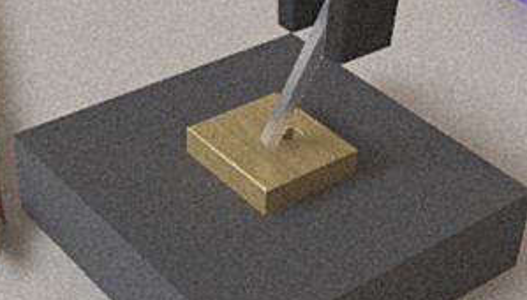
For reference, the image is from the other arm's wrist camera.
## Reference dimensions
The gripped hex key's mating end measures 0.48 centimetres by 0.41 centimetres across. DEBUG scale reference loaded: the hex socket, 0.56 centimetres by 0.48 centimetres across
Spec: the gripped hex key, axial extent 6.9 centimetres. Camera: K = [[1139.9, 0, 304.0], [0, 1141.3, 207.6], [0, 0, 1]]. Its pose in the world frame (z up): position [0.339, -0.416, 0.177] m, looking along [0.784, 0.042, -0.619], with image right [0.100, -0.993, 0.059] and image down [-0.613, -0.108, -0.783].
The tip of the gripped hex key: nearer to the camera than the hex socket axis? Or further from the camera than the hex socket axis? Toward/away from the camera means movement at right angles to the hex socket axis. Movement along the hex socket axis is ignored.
Nearer

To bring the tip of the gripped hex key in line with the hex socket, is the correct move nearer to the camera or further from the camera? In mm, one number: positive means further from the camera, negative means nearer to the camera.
6.1

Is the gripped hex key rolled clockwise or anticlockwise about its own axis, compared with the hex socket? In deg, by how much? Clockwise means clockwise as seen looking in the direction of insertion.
Can't tell exactly from this view: somewhere between 15 deg clockwise and 20 deg anticlockwise. I'd look again from closer, or from another side.

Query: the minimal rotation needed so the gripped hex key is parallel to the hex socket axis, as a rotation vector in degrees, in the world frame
[-17, 14, 0]

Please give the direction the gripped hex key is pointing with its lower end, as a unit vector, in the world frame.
[0.24, 0.28, -0.93]

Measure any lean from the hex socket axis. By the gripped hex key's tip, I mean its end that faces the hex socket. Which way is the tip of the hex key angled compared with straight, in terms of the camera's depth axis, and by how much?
Away from the camera, 16°

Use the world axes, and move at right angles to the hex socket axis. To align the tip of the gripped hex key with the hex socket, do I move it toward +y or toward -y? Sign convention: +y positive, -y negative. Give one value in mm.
-3.8

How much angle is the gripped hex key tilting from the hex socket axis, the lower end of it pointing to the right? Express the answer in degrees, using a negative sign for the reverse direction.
-15

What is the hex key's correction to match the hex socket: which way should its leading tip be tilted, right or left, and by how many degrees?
Right, 15 degrees

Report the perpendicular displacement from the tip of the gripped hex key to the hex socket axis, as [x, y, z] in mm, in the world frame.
[6.5, -3.8, 0.0]
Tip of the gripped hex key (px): (270, 140)
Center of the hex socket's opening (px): (289, 133)
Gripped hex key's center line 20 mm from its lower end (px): (297, 83)
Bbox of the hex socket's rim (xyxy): [278, 127, 301, 139]
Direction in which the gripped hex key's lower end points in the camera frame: [-0.31, 0.55, 0.78]
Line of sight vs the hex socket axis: 55 deg
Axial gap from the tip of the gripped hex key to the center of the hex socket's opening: 2.1 mm
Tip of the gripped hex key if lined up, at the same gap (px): (290, 125)
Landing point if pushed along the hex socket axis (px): (269, 147)
